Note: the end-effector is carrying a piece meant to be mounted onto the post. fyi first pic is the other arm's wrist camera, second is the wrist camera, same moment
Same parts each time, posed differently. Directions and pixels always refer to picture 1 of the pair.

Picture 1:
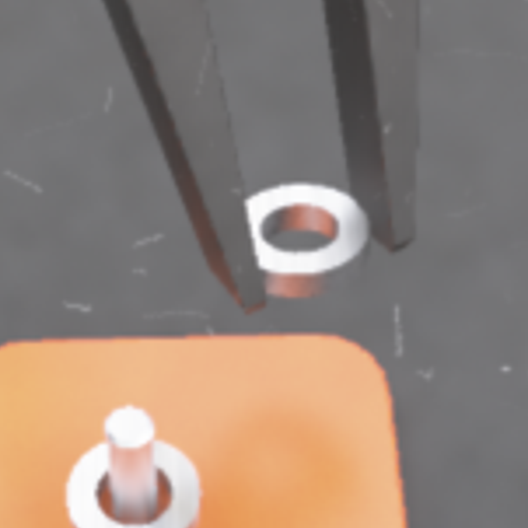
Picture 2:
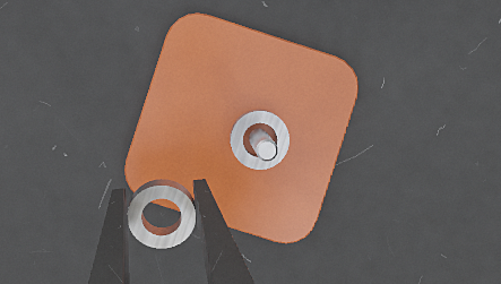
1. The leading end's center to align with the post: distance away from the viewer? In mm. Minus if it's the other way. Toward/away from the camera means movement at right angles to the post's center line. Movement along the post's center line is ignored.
-24
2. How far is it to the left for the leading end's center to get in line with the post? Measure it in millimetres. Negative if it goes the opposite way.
21
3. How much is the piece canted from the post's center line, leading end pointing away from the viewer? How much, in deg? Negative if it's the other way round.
-10
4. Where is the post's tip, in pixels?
(128, 424)
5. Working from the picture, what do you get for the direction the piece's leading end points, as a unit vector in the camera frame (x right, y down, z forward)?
[0.04, 0.65, 0.76]

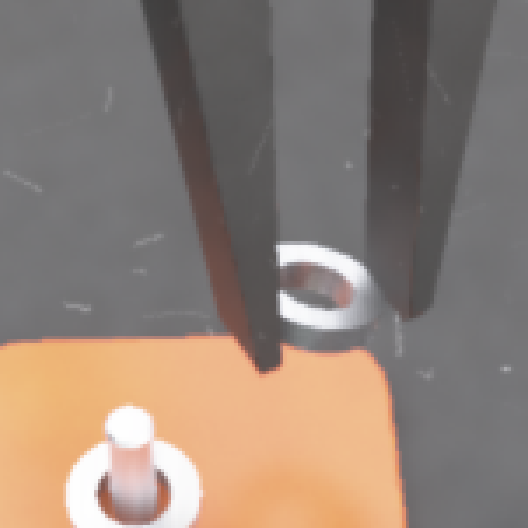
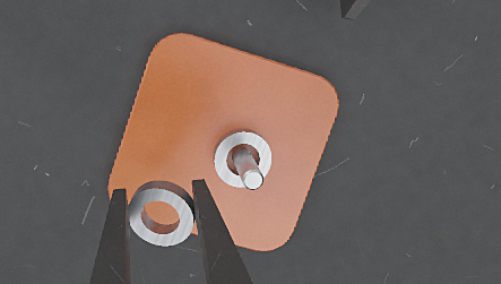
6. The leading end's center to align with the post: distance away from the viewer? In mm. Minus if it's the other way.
-14
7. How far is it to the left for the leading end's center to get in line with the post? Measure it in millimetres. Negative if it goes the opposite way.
22
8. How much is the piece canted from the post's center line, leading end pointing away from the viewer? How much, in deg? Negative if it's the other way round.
-17
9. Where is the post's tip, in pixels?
(128, 424)
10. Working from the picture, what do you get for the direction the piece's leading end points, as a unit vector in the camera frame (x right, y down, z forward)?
[-0.21, 0.71, 0.67]
